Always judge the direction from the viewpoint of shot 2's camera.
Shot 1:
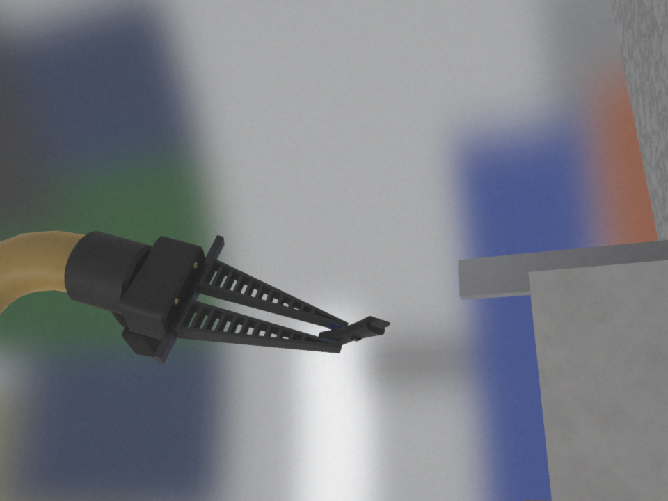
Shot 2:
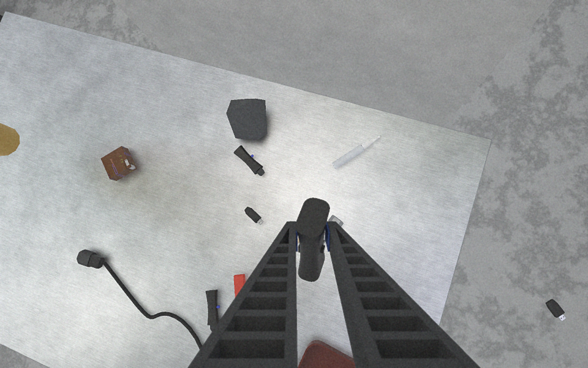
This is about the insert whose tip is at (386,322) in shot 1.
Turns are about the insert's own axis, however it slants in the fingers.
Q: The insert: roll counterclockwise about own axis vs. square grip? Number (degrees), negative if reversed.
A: -19
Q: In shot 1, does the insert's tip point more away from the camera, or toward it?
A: toward
